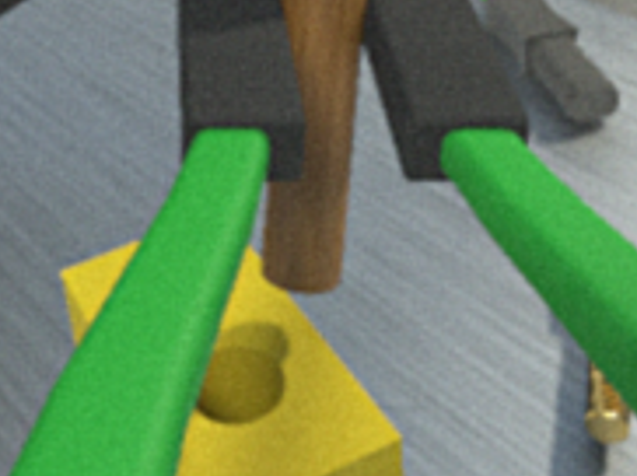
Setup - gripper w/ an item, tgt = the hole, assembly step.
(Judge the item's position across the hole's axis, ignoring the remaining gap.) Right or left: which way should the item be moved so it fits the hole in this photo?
left

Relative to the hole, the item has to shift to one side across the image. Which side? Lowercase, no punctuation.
left

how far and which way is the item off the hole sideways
8.4 mm right

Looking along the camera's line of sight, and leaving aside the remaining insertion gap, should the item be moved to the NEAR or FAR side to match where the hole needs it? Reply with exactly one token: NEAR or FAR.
NEAR

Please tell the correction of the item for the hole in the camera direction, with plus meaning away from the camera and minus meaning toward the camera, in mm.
-8.4 mm

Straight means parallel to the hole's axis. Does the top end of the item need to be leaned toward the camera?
Yes

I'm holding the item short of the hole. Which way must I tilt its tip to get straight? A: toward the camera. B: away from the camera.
B

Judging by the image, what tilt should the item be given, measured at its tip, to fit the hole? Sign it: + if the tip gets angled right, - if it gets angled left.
10°

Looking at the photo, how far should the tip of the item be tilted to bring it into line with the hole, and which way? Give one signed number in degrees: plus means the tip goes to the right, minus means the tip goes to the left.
10°

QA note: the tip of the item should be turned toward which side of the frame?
Right
